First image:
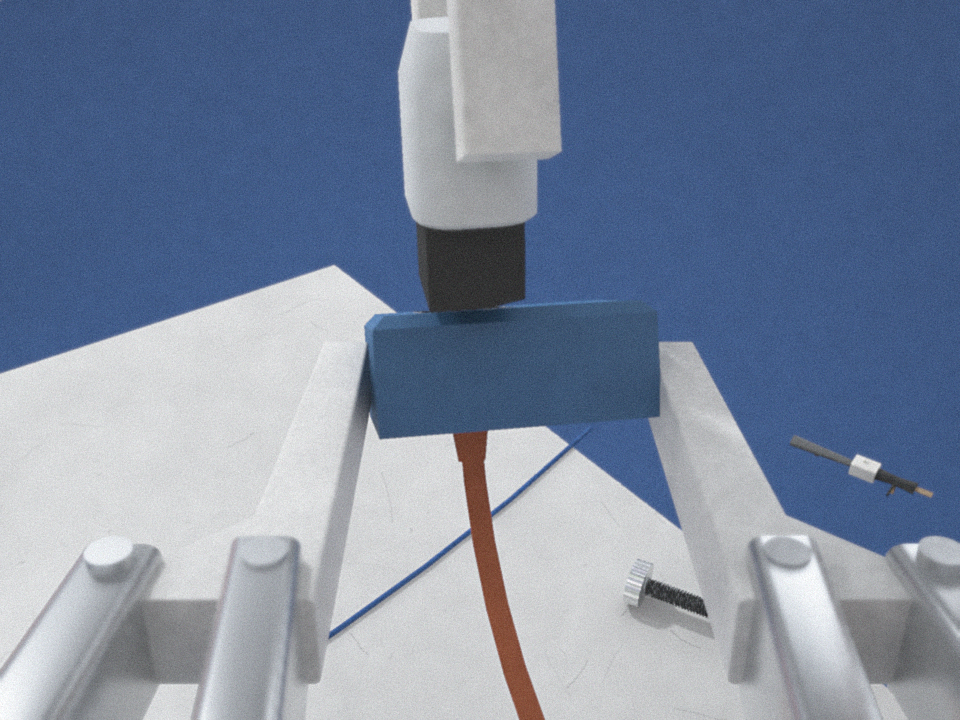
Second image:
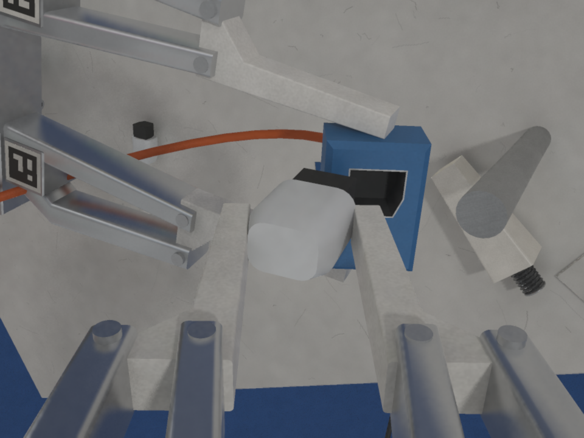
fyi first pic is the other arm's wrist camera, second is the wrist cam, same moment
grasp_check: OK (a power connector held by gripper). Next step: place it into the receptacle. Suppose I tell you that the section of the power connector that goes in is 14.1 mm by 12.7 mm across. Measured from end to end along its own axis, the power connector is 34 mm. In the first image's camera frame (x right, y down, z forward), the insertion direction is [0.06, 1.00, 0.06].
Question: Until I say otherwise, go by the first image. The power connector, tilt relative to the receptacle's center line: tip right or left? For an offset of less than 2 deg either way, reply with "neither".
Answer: neither
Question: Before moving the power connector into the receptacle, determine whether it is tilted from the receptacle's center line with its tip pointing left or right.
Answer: left
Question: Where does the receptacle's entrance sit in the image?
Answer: [462, 309]
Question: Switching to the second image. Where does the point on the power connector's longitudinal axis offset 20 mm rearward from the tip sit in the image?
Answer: [303, 225]
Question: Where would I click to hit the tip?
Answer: [328, 194]
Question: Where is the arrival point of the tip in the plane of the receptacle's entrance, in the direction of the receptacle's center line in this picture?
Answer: [327, 190]
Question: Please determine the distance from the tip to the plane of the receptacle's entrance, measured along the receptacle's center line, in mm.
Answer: 2.6
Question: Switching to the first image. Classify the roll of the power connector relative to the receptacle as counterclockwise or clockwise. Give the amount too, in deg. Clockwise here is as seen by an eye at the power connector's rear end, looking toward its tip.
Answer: 1 deg clockwise
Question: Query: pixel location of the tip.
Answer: [471, 290]
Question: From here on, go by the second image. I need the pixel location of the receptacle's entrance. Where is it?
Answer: [375, 193]
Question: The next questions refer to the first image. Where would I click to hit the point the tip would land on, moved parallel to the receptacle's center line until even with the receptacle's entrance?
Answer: [472, 310]
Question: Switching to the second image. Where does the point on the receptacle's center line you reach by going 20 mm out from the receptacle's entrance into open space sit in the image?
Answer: [386, 229]
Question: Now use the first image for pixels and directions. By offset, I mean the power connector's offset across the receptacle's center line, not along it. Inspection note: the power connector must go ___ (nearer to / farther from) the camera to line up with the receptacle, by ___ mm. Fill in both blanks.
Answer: Farther from, 12.8 mm
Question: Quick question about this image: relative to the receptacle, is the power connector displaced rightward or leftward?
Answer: It's displaced rightward.
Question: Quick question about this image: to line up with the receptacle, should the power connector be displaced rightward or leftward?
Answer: It should be displaced leftward.
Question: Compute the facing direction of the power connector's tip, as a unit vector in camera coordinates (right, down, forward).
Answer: [0.03, 0.91, 0.40]
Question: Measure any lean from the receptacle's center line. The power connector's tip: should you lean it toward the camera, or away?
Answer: toward
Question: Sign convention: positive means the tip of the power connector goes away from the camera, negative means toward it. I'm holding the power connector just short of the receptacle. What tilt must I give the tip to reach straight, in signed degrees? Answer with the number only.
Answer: -21
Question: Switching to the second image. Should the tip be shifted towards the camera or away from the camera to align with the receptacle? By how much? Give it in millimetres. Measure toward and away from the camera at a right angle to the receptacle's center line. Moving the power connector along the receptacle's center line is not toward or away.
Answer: 4.0 mm away
